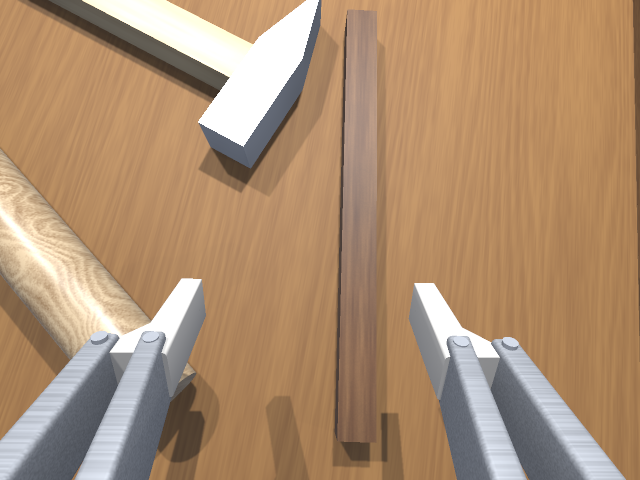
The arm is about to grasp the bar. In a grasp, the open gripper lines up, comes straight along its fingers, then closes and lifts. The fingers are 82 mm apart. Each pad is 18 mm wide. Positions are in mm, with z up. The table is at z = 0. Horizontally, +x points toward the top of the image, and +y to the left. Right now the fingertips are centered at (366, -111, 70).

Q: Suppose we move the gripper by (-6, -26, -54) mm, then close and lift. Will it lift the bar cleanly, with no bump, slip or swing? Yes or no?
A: Yes
